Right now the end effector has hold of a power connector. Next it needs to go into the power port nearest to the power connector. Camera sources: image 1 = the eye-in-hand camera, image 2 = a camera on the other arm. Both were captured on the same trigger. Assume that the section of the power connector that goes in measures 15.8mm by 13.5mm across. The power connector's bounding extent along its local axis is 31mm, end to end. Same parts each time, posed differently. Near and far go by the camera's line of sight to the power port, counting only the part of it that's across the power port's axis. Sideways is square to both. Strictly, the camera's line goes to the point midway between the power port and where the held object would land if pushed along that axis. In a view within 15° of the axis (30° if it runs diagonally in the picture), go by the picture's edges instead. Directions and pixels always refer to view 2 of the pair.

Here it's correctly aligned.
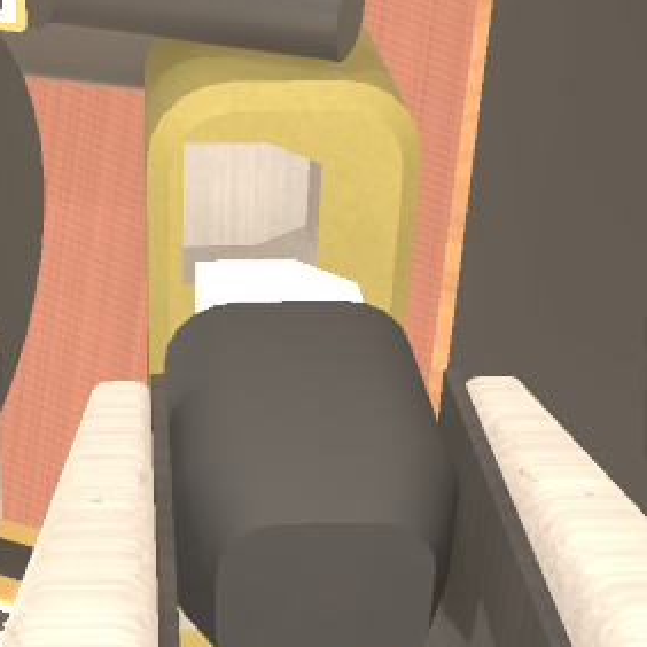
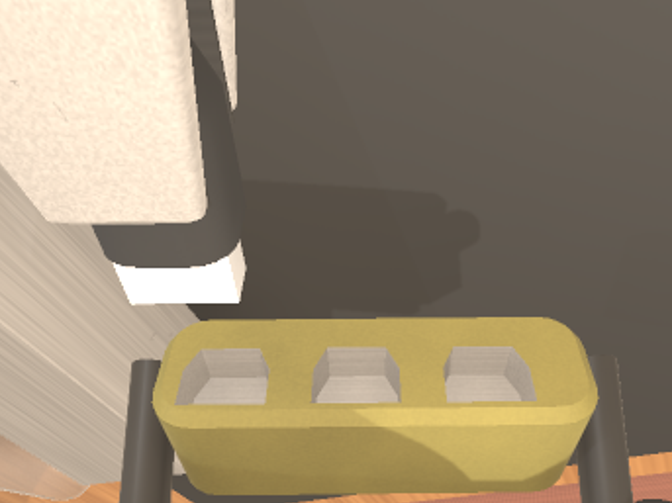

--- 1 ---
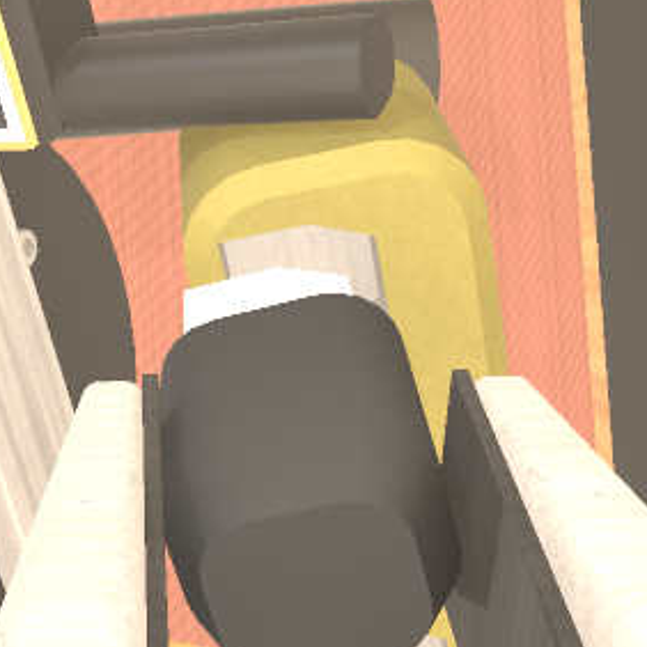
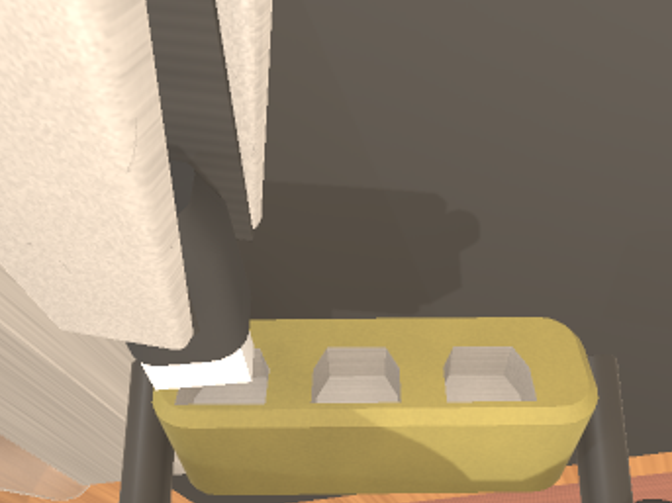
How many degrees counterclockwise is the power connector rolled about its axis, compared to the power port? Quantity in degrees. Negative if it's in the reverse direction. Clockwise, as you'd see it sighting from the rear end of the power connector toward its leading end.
4
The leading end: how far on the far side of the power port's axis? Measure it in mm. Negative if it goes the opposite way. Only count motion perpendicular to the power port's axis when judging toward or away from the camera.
-2.4
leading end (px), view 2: (207, 356)
